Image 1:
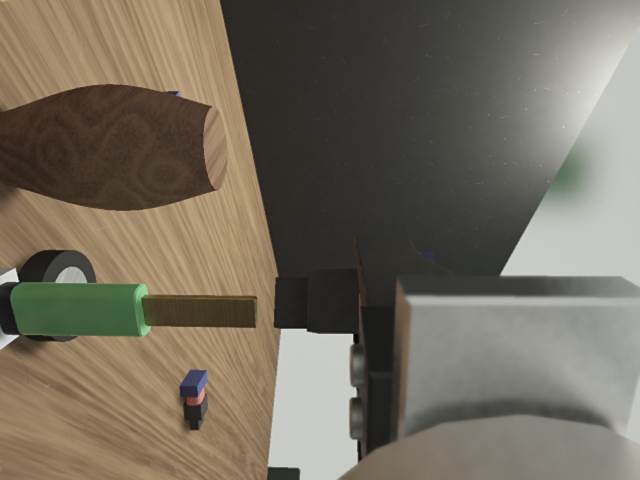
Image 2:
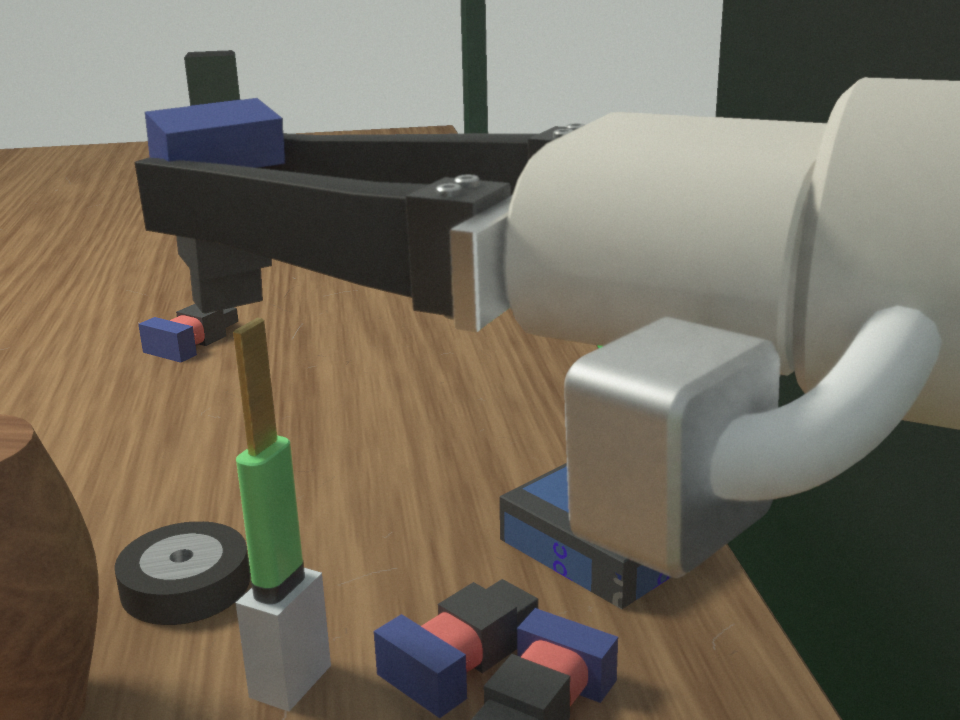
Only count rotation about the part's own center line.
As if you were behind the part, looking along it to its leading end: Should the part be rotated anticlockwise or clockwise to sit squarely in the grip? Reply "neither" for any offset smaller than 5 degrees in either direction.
anticlockwise
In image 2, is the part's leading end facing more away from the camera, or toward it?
away
